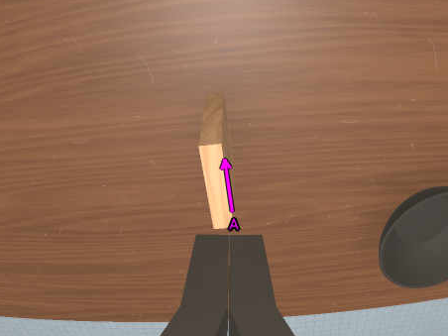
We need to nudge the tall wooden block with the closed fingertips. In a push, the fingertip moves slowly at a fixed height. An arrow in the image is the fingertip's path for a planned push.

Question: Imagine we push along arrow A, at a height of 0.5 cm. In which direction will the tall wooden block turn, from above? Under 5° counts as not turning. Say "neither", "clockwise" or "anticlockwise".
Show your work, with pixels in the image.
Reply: The push goes from [232, 210] to [224, 160].
In the image, it goes mostly up.
The center of mass is at [219, 155]. Projected to the push's height, it's at [220, 131].
The push's line passes through the center of mass.
Pushing up, through the center of mass, slides it with almost no turn.
Answer: neither
